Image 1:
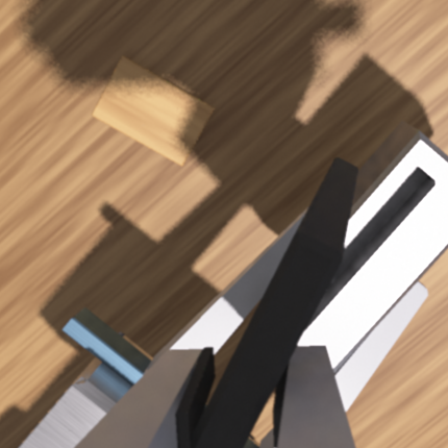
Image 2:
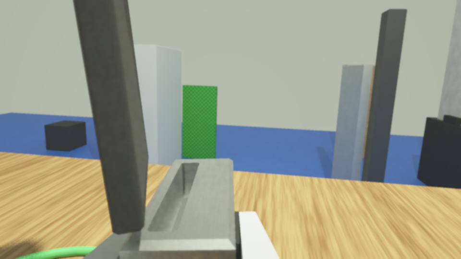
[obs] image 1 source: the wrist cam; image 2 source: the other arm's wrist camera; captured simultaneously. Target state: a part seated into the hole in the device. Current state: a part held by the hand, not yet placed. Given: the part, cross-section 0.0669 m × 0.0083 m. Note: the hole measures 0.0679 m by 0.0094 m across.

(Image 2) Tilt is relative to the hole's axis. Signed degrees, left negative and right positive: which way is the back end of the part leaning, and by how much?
-3.0°

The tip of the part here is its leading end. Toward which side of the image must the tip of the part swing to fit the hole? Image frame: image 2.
Left

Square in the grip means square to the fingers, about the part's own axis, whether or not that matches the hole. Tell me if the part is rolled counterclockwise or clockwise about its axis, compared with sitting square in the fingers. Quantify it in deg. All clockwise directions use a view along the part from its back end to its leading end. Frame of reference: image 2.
28.5 degrees clockwise

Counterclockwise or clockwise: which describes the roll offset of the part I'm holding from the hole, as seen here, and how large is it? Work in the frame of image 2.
Counterclockwise, 13.7°.

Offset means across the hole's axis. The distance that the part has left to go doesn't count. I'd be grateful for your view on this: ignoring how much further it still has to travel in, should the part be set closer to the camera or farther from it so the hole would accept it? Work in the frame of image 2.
farther

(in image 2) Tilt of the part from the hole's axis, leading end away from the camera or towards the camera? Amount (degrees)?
1.1 degrees away
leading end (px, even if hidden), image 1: (300, 254)
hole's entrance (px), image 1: (357, 251)
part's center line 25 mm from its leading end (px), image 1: (290, 277)
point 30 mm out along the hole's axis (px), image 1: (360, 279)
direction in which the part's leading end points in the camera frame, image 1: [0.08, -0.13, 0.99]
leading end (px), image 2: (136, 187)
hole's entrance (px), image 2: (180, 187)
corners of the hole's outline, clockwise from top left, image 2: (181, 162), (199, 162), (177, 231), (146, 231)
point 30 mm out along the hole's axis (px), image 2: (176, 115)
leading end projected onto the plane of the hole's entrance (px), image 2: (137, 200)
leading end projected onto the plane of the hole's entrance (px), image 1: (300, 250)

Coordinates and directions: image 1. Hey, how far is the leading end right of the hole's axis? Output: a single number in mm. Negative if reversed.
-18.3
